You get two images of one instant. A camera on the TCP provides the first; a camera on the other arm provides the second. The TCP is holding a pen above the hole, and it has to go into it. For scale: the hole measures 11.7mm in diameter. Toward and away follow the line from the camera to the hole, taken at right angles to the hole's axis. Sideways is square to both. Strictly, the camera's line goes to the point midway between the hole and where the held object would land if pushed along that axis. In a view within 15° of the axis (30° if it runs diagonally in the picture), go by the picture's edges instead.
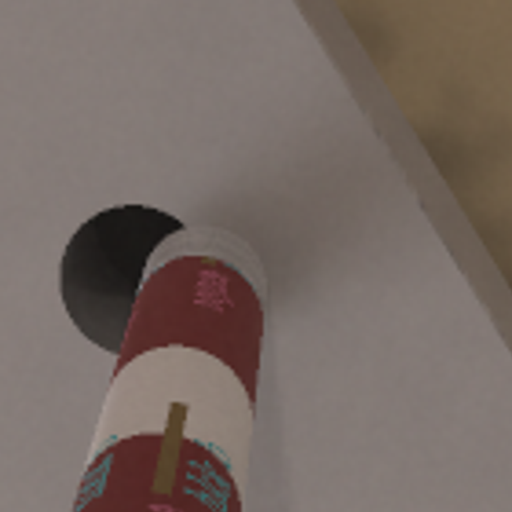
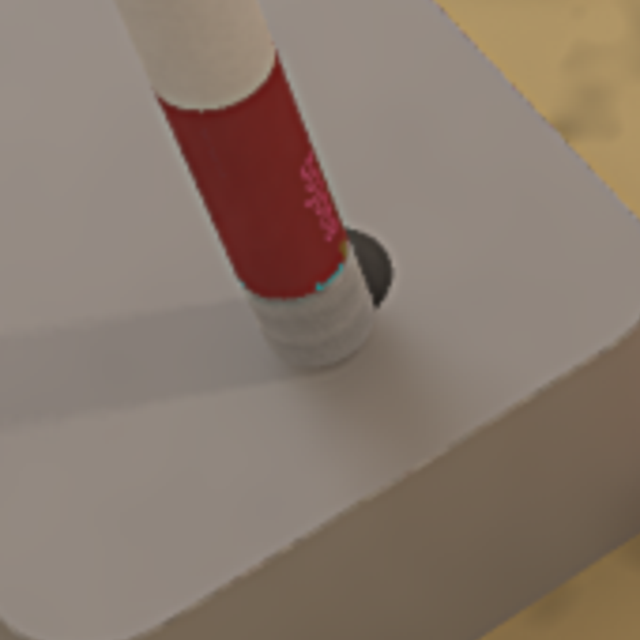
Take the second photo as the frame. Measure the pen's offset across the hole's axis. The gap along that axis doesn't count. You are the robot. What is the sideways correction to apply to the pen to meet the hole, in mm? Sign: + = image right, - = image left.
+2 mm
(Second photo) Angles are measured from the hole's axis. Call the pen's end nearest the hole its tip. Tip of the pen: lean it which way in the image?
Left
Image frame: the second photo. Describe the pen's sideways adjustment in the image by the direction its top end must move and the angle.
Right, 2°
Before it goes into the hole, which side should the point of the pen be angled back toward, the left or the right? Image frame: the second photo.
It should be angled back toward the left.
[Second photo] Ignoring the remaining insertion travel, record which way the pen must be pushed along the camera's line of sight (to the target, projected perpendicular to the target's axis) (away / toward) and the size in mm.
Away, 5 mm
